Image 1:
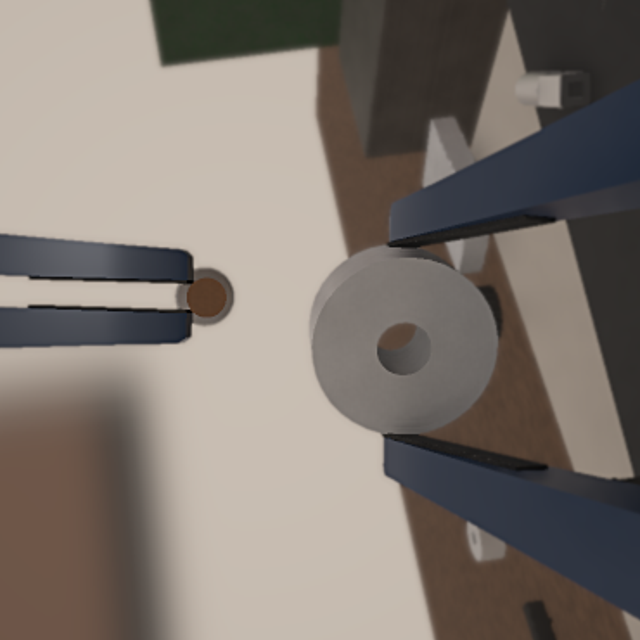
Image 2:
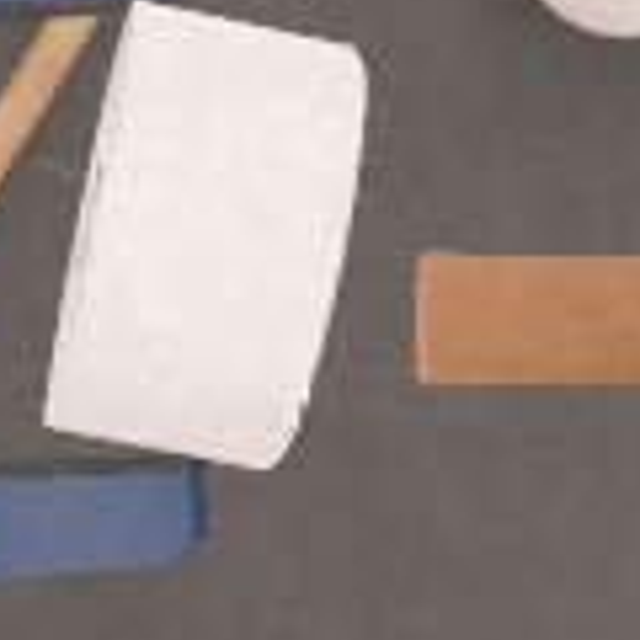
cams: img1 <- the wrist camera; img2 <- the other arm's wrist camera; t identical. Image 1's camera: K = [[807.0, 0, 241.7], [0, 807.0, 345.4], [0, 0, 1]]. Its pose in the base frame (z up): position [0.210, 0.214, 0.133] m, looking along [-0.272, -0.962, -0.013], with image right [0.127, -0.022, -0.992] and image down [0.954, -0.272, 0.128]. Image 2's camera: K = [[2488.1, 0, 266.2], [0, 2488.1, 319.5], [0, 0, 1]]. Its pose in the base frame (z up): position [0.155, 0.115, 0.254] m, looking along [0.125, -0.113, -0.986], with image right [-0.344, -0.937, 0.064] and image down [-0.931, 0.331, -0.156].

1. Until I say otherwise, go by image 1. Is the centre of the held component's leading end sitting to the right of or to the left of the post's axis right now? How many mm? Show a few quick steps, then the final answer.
Leading end at [391, 326], post at [206, 297]
Gap along the axis ≈ 3.9 mm
Pushed straight on, it lands at [385, 325]
Its miss has a component of 179.4 px right
Scale that way ≈ 6.29 px/mm
Offset = 179.4 / 6.29 = 28.5 mm
Final answer: Right, 28.5 mm
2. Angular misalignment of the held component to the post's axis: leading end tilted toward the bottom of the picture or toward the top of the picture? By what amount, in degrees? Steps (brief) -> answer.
Leading end at [391, 326]
10 mm back along its center line: [400, 343]
If it were straight, that would be at [408, 329]
The difference has a component of 13.9 px toward the bottom of the picture
At about 7.02 px/mm, that's 13.9 / 7.02 = 2.0 mm
Its back end leans asin(2.0 / 10) = 12° that way, so its leading end points toward the top of the picture
Final answer: Up, 12 deg
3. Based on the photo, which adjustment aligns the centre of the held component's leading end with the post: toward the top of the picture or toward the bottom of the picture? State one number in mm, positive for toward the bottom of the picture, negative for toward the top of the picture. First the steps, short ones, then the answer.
Leading end at [391, 326], post at [206, 297]
Gap along the axis ≈ 3.9 mm
Pushed straight on, it lands at [385, 325]
Its miss has a component of 27.9 px toward the bottom of the picture
Scale that way ≈ 6.32 px/mm
Offset = 27.9 / 6.32 = 4.4 mm
Final answer: -4.4
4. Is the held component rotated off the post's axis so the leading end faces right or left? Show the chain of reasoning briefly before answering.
Leading end at [391, 326]
10 mm back along its center line: [400, 343]
If it were straight, that would be at [408, 329]
The difference has a component of 6.8 px left
At about 6.94 px/mm, that's 6.8 / 6.94 = 1.0 mm
Its back end leans asin(1.0 / 10) = 6° that way, so its leading end points right
Final answer: Right
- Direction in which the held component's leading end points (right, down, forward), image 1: [0.05, -0.26, 0.96]
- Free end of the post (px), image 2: [422, 319]
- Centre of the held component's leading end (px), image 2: [310, 259]
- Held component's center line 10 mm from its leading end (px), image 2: [146, 225]
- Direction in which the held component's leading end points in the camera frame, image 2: [0.97, 0.20, 0.13]
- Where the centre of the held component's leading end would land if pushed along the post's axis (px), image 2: [375, 259]
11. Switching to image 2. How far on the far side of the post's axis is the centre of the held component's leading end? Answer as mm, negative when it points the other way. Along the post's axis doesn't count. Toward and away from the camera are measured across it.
28.7
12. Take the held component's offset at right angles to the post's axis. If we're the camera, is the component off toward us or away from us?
away from us
